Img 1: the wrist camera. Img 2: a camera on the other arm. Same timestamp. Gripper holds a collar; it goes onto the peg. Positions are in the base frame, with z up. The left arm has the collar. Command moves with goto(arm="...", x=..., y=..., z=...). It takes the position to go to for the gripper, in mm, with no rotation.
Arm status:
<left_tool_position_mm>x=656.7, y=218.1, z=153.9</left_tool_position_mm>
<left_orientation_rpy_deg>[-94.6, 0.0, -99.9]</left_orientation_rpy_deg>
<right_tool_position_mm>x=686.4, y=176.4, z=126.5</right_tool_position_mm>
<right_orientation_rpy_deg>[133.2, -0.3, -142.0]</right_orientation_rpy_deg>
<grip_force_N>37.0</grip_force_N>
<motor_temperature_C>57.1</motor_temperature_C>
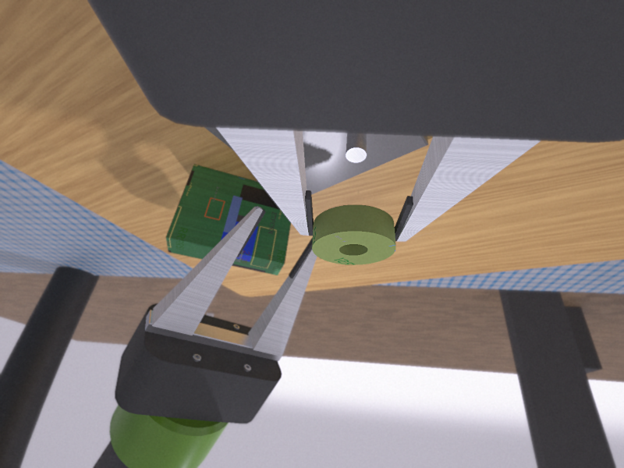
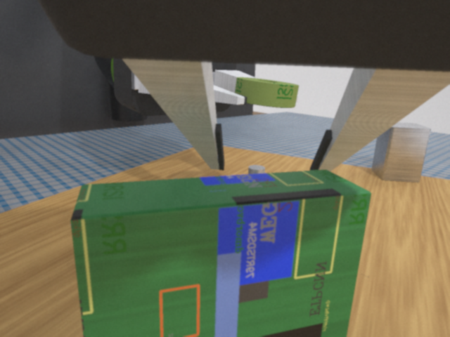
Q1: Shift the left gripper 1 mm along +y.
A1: goto(arm="left", x=656.7, y=219.1, z=153.9)
